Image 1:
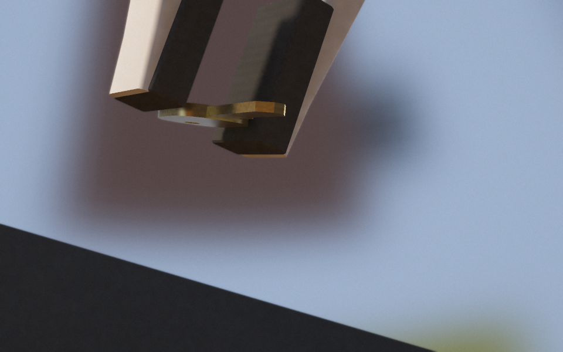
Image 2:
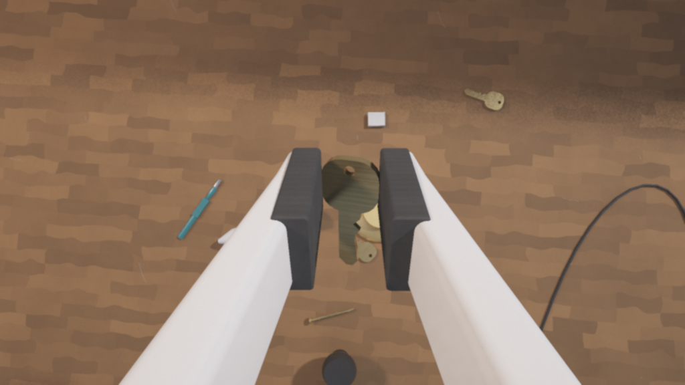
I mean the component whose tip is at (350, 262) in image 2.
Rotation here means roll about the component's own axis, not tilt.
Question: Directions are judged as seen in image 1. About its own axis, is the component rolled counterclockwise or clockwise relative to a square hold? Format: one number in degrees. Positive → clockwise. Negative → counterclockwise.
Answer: -15
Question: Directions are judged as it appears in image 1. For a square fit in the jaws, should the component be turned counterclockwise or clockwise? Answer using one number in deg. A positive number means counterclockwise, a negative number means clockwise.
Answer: -15
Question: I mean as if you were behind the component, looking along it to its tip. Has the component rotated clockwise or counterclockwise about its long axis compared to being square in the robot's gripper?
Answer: clockwise
